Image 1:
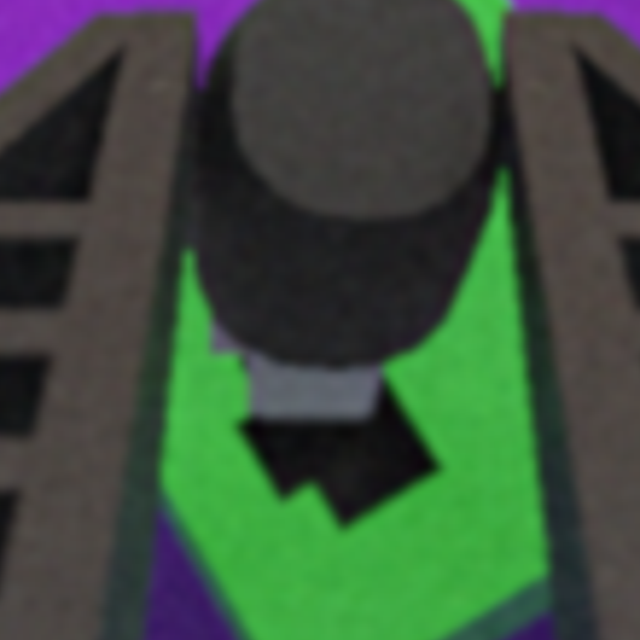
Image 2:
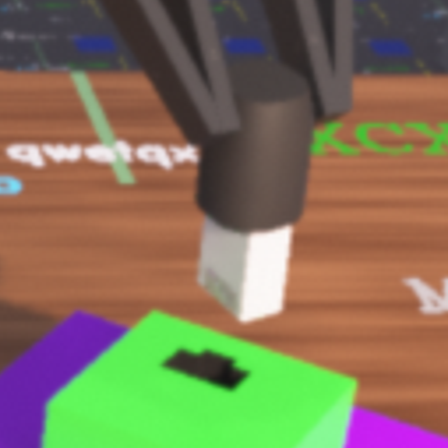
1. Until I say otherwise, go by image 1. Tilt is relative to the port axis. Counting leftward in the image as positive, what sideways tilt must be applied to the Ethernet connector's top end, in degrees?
5°
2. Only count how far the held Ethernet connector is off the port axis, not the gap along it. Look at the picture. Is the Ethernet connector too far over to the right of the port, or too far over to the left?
left
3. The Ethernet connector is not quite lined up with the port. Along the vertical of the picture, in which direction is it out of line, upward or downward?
Upward
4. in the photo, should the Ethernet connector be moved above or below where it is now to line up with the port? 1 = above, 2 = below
2
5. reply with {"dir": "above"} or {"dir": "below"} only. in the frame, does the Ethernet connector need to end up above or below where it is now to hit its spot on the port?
{"dir": "below"}
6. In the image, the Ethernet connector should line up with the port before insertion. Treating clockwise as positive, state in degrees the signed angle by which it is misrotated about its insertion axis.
+31°
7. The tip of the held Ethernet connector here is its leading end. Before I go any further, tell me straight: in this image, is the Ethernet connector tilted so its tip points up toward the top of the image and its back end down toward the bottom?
No
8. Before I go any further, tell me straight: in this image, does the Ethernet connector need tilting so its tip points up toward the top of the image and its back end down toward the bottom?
Yes
